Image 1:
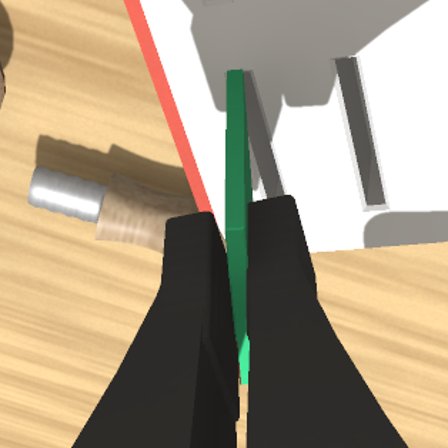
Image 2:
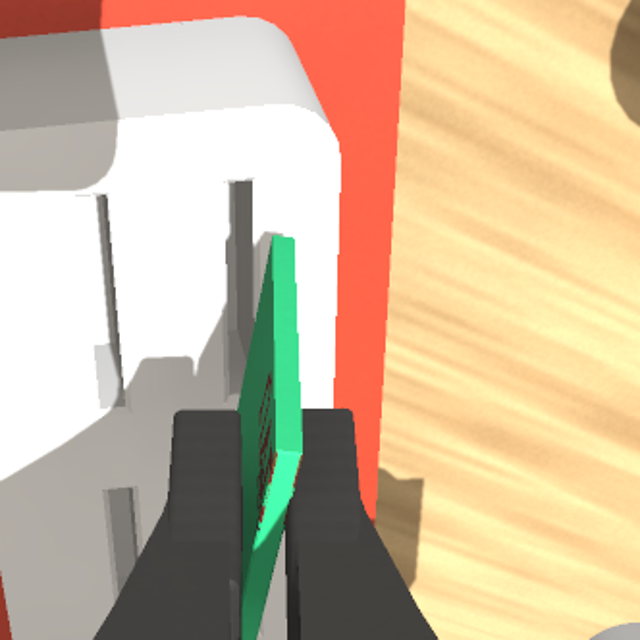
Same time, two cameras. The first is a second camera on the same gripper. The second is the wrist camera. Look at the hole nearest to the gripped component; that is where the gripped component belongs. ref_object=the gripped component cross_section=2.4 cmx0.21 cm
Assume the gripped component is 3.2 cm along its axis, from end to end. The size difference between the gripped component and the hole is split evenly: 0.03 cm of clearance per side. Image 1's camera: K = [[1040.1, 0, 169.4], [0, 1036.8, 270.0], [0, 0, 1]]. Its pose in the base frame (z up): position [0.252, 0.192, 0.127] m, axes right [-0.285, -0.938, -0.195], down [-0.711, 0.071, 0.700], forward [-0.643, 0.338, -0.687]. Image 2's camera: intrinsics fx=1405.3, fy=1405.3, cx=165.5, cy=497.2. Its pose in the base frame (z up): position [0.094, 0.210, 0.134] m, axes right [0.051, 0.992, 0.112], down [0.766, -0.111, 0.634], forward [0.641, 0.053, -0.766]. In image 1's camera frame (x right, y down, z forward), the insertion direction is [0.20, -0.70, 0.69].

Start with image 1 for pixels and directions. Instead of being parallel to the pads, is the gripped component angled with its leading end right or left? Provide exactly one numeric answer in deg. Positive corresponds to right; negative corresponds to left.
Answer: 0.0
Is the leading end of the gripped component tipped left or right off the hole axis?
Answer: left
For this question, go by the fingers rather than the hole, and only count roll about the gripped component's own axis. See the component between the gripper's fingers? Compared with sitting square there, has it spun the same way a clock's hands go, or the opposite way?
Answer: It has spun the same way as a clock's hands, by 10.0°.
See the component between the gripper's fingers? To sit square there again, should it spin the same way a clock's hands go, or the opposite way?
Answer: It should spin the opposite way to a clock's hands, by 10.0°.
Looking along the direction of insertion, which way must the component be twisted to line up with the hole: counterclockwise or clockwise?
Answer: counterclockwise
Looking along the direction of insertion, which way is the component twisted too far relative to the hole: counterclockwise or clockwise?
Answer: clockwise
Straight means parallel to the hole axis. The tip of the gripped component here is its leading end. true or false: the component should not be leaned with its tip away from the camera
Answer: true
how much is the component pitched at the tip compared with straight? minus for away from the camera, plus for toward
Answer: -5.1°
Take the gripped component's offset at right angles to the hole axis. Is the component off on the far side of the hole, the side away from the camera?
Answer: No
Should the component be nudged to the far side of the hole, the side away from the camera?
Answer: Yes
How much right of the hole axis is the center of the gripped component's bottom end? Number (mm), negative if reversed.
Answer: -3
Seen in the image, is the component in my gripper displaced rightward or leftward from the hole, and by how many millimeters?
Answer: Leftward, 3 mm
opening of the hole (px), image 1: [261, 149]
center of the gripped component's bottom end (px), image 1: [241, 147]
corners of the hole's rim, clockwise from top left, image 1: [229, 76], [249, 74], [289, 215], [271, 217]
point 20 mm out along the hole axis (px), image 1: [239, 249]
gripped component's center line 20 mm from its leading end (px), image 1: [241, 243]
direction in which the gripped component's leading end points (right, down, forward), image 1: [0.05, -0.66, 0.75]
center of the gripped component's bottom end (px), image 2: [261, 339]
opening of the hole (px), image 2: [241, 296]
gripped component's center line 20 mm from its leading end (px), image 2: [262, 469]
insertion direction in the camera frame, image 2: [-0.11, -0.63, 0.77]
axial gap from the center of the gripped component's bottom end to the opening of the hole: 3 mm
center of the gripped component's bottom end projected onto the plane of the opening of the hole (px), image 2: [256, 322]
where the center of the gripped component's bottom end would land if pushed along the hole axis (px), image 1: [244, 132]
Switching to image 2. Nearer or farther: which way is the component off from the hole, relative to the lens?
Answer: Farther
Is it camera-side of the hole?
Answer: No.
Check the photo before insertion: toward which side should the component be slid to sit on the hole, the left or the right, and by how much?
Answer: The left, 1 mm
